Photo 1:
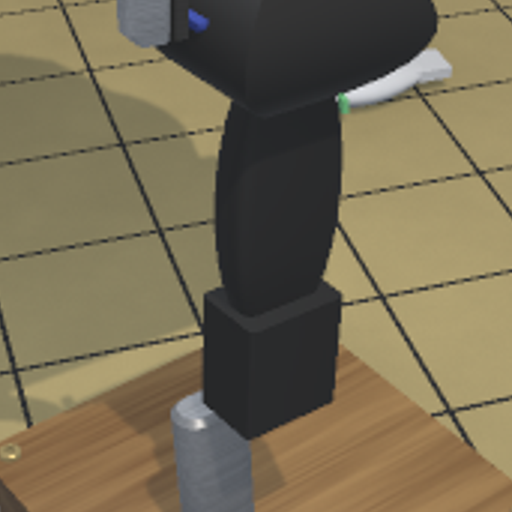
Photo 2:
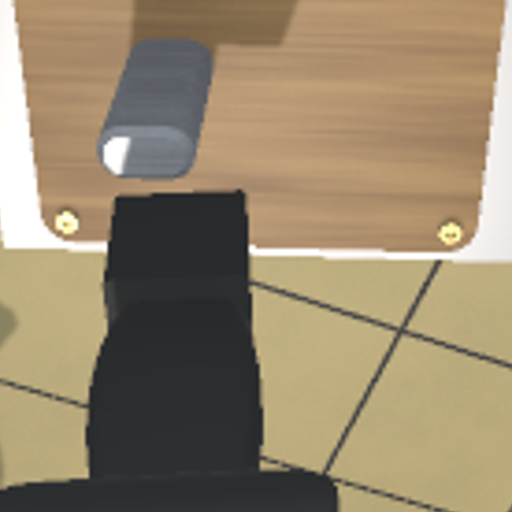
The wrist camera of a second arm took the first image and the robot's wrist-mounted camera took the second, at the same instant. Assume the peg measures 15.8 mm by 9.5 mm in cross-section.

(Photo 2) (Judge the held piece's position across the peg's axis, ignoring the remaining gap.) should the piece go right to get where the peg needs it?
no

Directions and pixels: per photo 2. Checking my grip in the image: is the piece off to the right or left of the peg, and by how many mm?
Right, 8.6 mm

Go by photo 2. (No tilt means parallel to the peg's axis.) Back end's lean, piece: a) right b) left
a

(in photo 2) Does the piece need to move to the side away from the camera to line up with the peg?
No
